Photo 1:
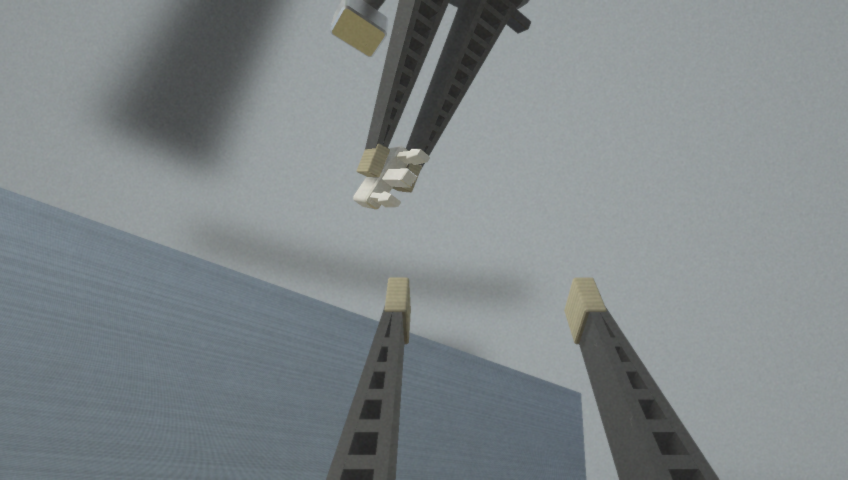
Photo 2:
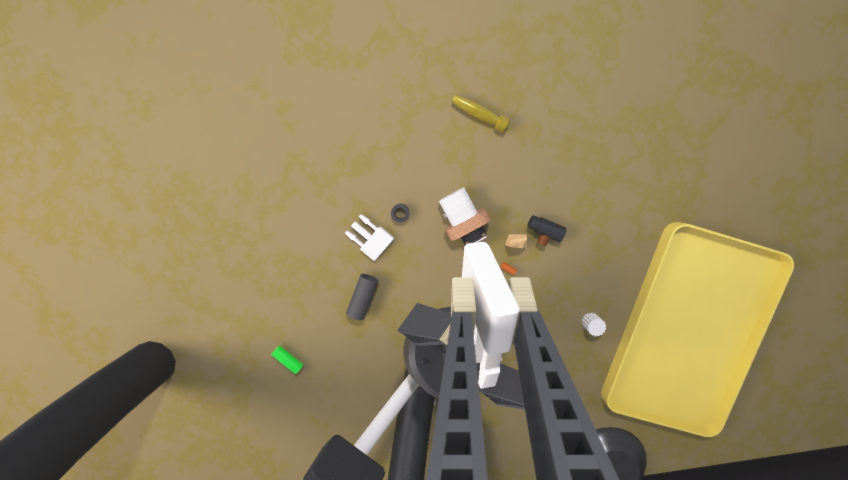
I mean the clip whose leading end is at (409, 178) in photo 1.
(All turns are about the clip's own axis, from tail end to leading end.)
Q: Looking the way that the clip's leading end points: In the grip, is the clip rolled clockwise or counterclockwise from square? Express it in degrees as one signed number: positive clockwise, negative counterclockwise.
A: -12
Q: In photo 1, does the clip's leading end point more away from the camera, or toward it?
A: toward
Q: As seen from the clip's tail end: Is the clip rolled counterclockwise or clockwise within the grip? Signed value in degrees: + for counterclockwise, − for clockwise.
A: 12
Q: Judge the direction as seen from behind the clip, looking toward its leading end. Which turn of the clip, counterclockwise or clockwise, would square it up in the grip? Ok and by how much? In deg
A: 12 degrees clockwise
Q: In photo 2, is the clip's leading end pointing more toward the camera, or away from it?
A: away
